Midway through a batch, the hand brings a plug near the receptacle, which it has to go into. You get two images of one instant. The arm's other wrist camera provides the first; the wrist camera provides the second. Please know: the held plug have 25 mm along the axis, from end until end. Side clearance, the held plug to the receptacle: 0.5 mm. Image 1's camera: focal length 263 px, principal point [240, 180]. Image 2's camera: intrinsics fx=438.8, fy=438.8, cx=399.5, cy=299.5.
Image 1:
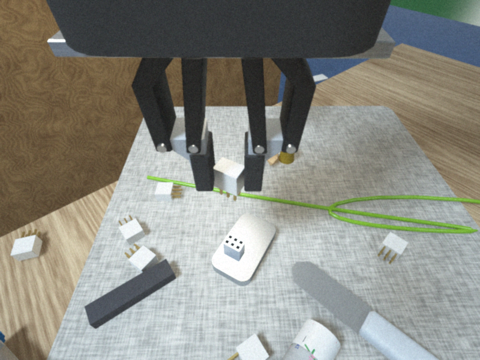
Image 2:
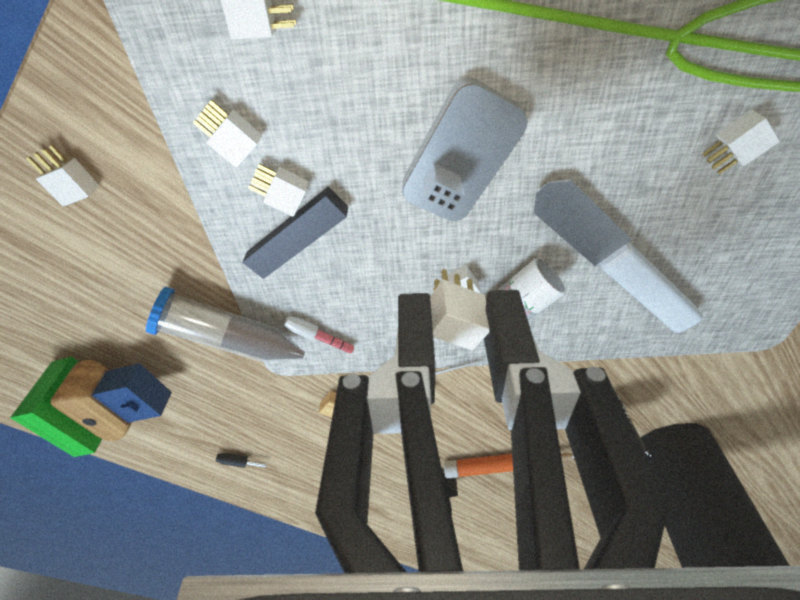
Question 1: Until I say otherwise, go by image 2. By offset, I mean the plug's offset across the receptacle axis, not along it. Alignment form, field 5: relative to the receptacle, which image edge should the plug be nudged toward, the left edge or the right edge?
Right edge

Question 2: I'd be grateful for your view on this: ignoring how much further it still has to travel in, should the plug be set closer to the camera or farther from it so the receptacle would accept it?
farther

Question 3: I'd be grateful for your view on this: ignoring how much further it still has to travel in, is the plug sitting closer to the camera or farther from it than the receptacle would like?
closer

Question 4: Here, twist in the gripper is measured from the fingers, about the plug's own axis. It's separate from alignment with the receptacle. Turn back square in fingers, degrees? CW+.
-28°
